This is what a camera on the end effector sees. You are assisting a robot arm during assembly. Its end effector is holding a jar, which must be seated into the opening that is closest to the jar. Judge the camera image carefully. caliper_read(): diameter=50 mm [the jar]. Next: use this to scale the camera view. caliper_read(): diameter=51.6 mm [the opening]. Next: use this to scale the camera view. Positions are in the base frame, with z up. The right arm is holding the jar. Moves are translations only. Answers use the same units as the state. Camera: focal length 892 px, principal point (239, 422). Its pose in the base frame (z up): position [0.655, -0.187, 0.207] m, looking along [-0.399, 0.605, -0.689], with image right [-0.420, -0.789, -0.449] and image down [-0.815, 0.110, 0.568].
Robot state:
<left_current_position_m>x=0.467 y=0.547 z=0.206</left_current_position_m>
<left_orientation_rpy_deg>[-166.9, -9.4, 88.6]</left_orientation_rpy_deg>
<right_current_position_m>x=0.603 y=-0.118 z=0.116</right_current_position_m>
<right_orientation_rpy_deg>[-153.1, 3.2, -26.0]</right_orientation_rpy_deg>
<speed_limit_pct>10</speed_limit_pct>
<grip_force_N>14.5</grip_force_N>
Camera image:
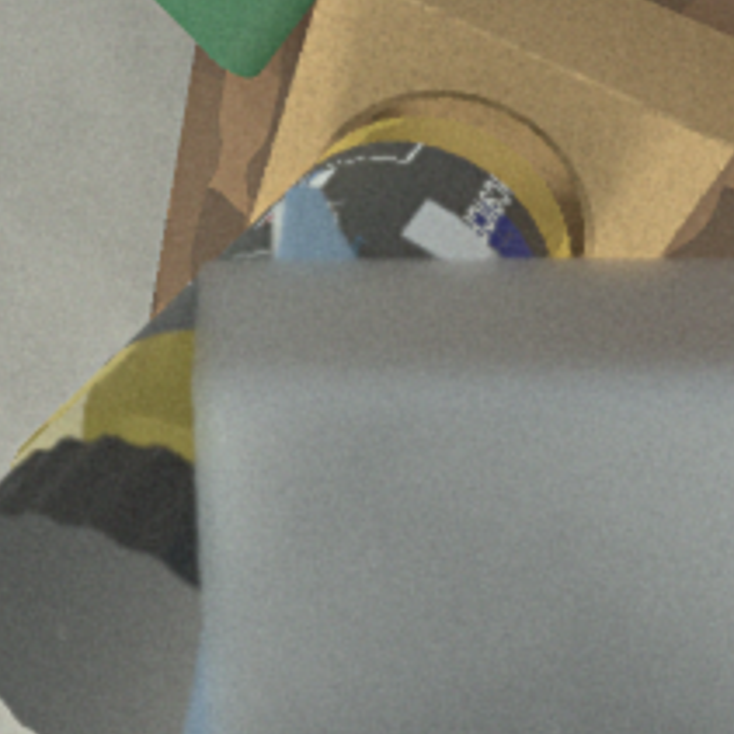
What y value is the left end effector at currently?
0.547
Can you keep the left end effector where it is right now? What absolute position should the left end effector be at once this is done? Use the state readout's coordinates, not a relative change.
x=0.467 y=0.547 z=0.206
